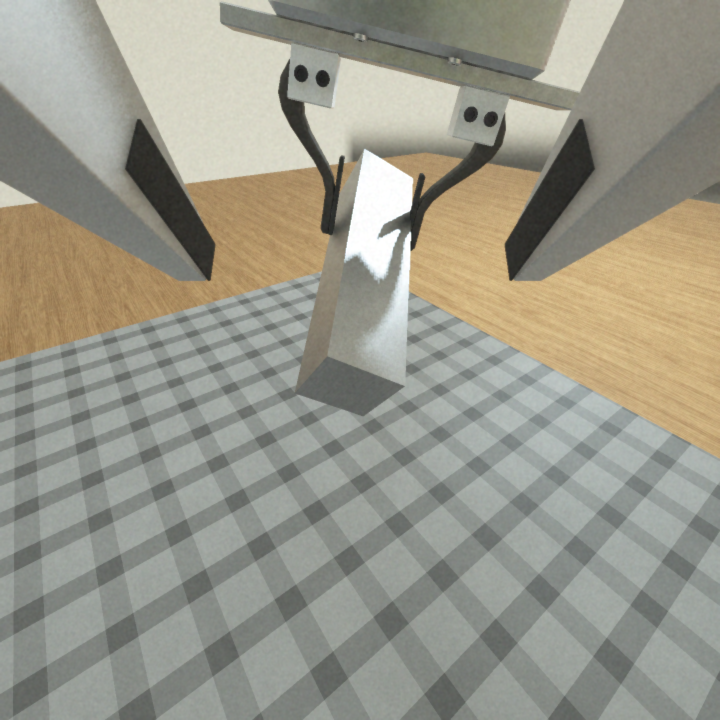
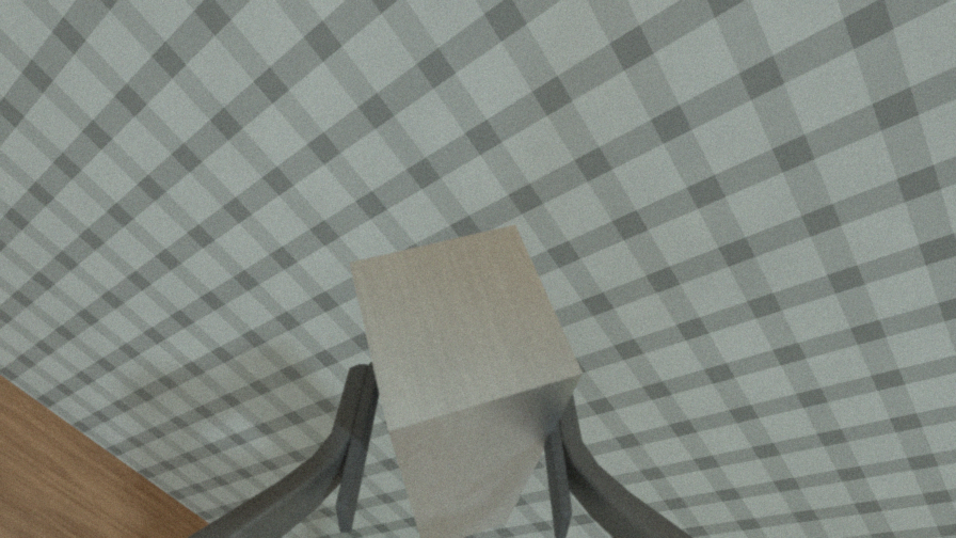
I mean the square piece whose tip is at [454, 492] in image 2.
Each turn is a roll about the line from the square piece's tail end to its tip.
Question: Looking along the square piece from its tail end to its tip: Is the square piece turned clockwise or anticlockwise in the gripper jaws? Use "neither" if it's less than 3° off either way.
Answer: anticlockwise

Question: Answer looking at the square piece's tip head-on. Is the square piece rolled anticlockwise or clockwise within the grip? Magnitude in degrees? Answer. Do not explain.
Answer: 19° clockwise

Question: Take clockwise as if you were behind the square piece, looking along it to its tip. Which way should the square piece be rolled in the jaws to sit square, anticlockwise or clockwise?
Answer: clockwise

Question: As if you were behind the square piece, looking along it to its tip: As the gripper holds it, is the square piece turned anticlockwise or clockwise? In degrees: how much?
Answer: 19° anticlockwise
